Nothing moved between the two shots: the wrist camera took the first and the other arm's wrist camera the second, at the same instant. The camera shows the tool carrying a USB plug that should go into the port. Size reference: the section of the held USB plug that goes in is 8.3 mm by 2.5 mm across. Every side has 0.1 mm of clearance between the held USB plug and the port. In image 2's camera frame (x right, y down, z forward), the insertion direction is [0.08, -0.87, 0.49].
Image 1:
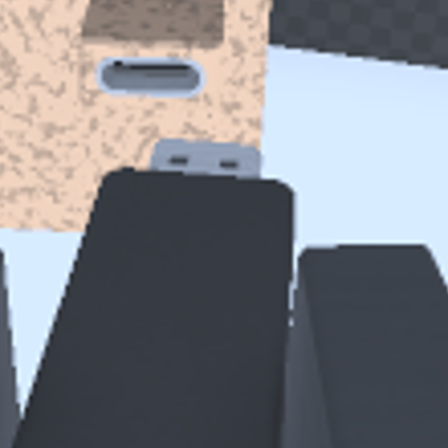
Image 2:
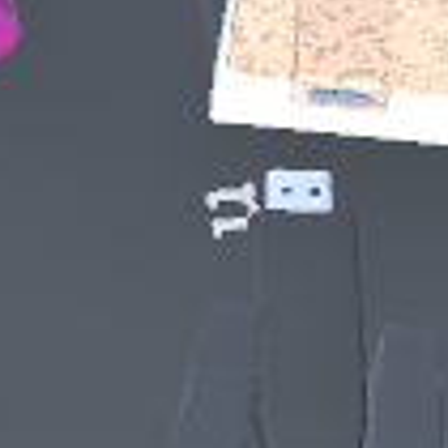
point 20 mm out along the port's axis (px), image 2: [336, 228]

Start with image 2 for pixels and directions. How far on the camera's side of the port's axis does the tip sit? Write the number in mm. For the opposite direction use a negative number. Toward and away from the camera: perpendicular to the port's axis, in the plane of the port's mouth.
0.4

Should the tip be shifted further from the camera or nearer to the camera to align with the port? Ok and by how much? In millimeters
0.4 mm further
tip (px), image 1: [207, 153]
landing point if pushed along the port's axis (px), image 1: [209, 77]
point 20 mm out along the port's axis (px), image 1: [133, 210]
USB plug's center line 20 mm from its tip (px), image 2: [304, 312]
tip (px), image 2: [298, 174]
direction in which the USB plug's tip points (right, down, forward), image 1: [0.13, -0.46, 0.88]

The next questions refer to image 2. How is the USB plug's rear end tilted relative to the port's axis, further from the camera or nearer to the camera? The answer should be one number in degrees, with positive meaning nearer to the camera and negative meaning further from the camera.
-1

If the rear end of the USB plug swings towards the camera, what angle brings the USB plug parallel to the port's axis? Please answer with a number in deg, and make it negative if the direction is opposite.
1
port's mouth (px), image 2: [341, 97]
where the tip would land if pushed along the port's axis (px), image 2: [302, 93]
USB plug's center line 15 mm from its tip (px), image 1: [185, 275]
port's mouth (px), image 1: [150, 77]
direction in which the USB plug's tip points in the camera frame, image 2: [0.00, -0.88, 0.47]
